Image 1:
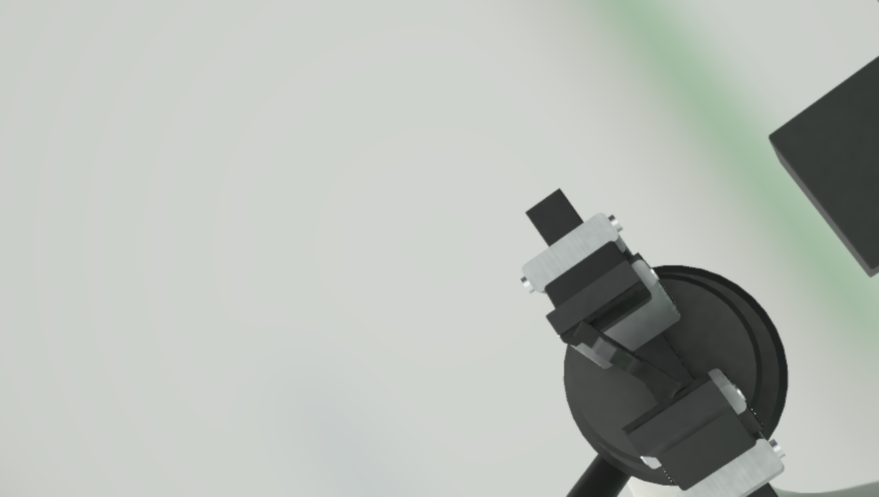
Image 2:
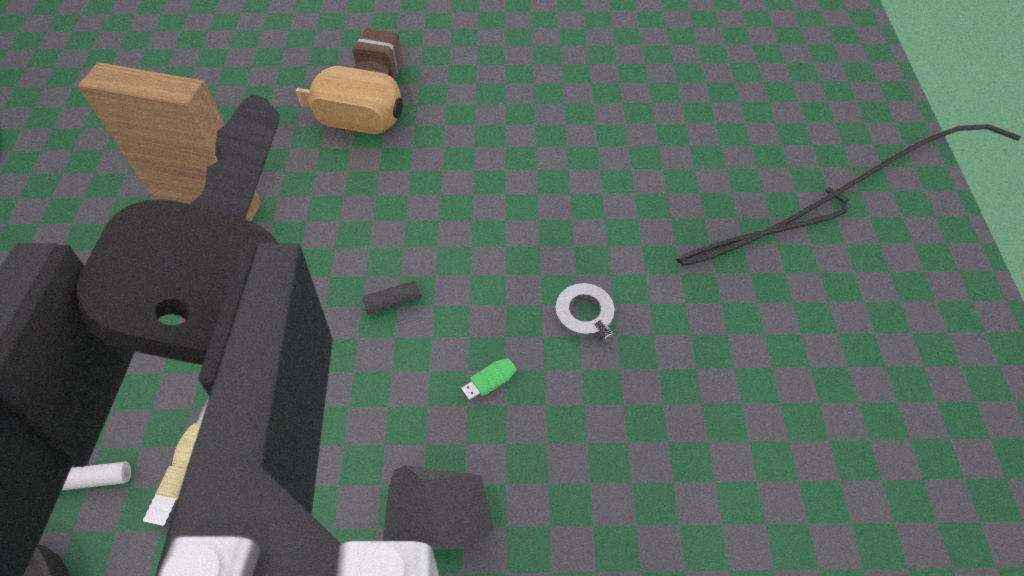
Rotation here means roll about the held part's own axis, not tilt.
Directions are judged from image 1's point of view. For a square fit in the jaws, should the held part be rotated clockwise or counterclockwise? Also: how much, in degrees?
Clockwise, 23°
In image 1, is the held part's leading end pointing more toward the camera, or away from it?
Toward
